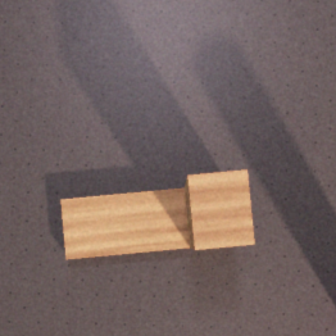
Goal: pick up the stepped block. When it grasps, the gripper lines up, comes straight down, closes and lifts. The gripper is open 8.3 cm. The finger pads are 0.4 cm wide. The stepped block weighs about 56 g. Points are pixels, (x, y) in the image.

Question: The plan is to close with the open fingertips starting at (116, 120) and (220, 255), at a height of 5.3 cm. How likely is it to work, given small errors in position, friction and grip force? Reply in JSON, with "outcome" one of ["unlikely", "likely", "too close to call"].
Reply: {"outcome": "unlikely"}
